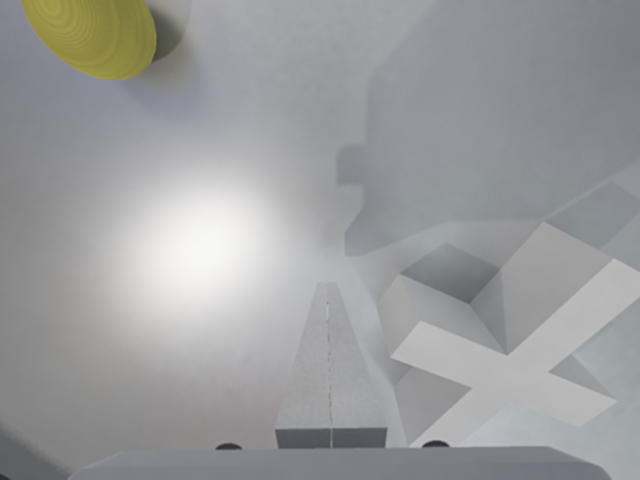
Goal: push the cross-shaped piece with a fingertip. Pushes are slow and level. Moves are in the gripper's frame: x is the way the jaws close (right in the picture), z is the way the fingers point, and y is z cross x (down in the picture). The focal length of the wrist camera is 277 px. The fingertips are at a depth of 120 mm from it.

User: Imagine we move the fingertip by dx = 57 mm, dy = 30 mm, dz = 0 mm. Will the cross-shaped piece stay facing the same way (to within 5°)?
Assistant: Yes.

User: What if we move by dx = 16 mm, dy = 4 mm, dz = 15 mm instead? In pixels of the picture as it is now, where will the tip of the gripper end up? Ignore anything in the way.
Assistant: (360, 281)

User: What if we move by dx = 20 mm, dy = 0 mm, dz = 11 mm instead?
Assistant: (369, 277)

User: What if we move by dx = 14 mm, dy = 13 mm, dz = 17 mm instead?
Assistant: (354, 292)

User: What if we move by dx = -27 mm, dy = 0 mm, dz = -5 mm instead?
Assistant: (262, 302)
